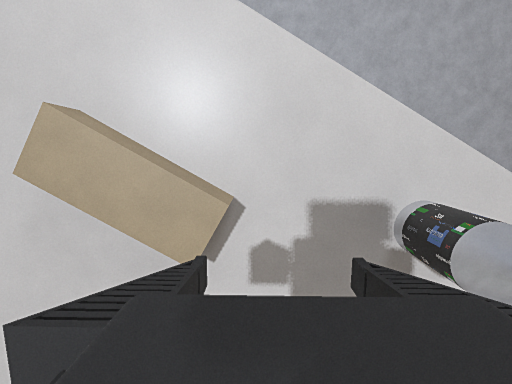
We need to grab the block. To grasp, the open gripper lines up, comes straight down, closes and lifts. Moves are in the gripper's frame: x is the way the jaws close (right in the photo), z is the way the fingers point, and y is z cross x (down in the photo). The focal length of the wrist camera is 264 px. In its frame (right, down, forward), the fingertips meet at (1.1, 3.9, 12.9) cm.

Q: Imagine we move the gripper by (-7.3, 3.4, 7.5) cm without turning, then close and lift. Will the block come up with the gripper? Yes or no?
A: No

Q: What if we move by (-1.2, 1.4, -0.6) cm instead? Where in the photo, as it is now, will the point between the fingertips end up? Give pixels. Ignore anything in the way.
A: (254, 304)
